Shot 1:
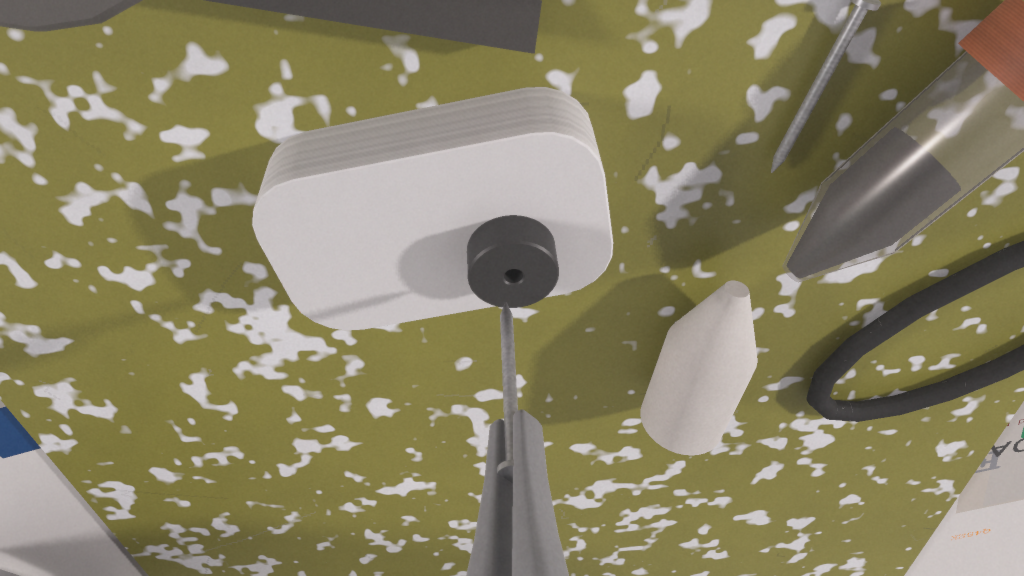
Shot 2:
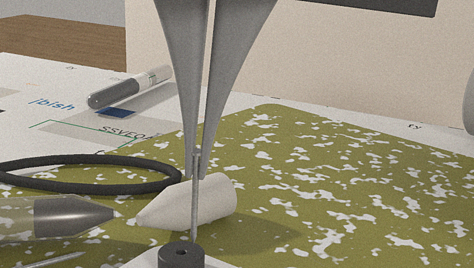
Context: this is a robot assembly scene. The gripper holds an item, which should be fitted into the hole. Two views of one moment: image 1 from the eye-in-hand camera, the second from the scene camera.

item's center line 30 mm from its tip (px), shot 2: (196, 167)
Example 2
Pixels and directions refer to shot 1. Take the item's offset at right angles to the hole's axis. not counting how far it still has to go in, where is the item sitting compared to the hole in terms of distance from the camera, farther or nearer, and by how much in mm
farther, 4 mm
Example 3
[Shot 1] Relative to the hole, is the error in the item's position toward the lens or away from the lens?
Away from the lens
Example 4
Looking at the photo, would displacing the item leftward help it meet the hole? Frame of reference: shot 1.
No
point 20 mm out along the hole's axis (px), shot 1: (521, 359)
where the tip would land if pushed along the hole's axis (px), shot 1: (505, 294)
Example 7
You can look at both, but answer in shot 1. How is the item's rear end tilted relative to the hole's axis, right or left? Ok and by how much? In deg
left, 1°
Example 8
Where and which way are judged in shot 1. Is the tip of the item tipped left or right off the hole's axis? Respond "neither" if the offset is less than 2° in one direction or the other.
neither
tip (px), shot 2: (193, 244)
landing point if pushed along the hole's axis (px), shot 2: (193, 249)
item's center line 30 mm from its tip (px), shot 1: (512, 439)
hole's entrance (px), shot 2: (181, 251)
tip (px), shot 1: (505, 302)
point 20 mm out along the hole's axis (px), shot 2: (181, 201)
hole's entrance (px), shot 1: (513, 277)
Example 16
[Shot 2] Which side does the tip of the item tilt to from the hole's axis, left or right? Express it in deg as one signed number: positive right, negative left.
-1
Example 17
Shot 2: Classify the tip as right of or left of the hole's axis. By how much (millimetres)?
right, 4 mm
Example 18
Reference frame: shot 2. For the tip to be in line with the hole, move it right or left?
left
